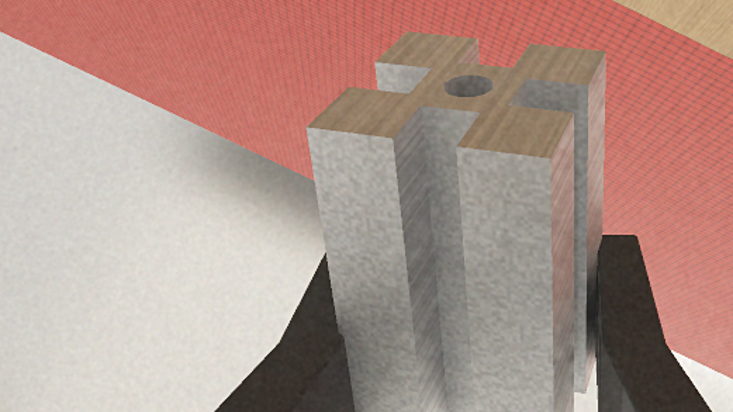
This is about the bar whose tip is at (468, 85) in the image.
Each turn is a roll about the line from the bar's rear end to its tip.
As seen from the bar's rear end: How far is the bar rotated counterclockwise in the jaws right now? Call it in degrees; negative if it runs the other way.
+14

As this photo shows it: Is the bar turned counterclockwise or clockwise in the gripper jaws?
Clockwise

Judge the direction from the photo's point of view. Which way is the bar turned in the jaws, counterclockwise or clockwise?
Clockwise

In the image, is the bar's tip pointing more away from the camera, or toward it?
Toward
